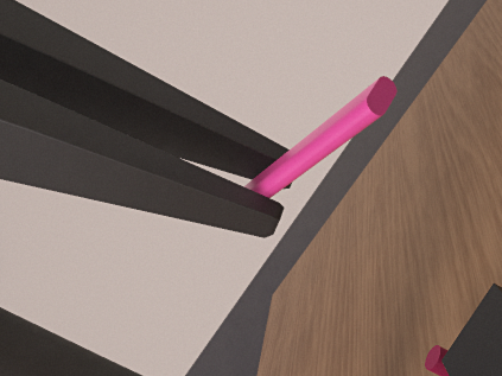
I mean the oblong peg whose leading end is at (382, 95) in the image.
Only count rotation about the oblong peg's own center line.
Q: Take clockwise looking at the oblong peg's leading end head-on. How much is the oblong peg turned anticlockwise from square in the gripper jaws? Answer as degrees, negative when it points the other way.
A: -12

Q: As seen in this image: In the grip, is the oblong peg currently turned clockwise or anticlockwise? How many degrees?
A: Clockwise, 12°
